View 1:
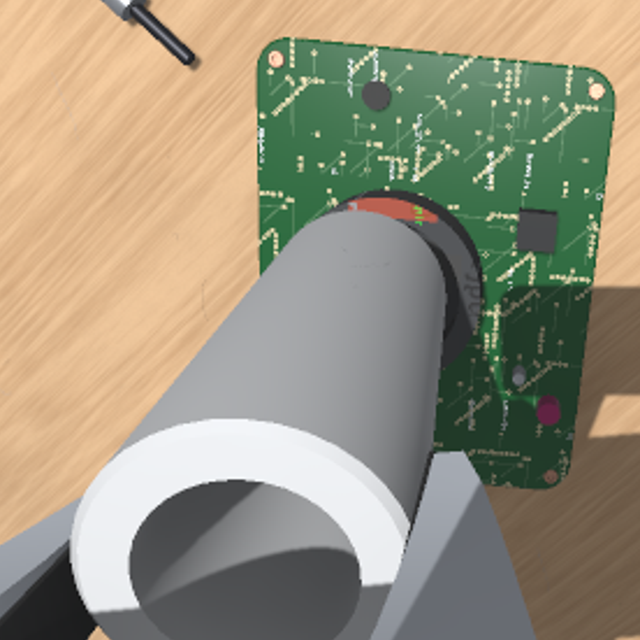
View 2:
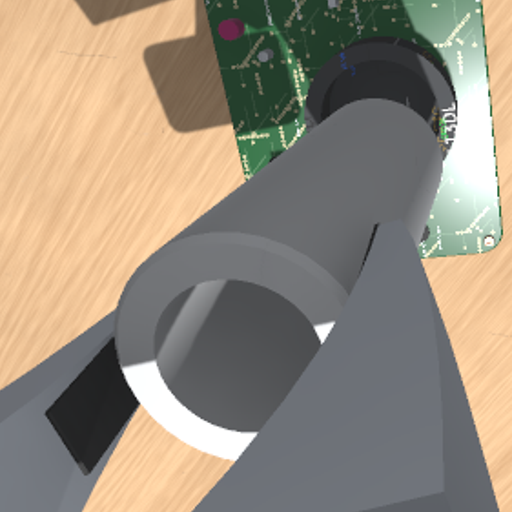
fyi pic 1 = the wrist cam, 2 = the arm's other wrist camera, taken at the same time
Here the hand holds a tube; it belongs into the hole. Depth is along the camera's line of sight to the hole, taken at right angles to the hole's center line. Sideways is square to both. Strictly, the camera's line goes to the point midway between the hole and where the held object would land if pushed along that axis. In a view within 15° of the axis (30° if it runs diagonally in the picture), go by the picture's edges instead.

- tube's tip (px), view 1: [360, 295]
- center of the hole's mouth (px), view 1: [383, 295]
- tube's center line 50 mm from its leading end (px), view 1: [323, 387]
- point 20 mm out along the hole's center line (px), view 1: [369, 317]
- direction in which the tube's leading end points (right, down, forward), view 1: [-0.06, -0.39, 0.92]
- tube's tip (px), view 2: [378, 163]
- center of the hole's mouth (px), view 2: [380, 119]
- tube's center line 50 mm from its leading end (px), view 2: [333, 226]
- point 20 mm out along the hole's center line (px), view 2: [372, 136]
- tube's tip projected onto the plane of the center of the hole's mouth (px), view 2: [387, 138]
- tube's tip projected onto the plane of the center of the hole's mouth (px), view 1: [379, 269]

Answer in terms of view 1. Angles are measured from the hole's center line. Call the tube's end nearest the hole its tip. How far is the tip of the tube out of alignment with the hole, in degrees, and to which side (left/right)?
4 degrees, left

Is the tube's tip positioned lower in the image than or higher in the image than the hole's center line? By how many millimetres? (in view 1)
higher, 6.8 mm

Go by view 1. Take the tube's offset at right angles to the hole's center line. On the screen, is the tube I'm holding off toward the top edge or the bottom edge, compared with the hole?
top

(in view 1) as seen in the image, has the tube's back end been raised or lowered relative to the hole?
it's been lowered.

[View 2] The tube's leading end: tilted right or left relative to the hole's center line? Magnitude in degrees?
right, 5 degrees

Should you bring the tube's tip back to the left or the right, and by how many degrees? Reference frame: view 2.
The left, 5°

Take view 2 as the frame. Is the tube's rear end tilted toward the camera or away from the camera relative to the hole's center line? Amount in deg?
toward, 1 degree
